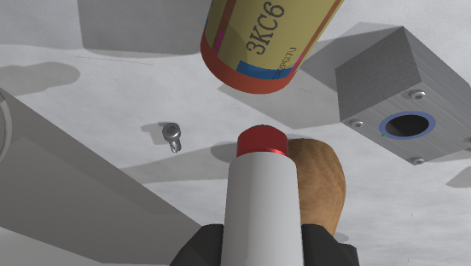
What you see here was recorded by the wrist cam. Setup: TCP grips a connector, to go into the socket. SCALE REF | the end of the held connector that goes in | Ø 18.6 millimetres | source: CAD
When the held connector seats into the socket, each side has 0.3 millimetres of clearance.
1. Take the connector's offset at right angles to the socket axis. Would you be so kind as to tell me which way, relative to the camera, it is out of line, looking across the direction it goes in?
Toward the camera
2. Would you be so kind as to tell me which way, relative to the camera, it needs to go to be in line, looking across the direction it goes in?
Away from the camera
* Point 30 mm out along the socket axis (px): [423, 190]
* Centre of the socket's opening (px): [406, 126]
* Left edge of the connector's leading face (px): [245, 137]
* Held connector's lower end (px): [262, 134]
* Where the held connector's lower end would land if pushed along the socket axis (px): [267, 85]
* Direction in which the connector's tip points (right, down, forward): [0.00, -0.68, 0.73]
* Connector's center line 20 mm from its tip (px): [262, 186]
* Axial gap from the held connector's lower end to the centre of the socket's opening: 24.1 mm
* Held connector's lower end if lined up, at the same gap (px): [419, 176]
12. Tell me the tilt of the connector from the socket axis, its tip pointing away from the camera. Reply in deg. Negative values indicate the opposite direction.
+2
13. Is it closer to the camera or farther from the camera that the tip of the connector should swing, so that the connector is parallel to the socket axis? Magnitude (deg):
2° closer
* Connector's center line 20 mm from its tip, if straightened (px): [257, 187]
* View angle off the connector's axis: 56°
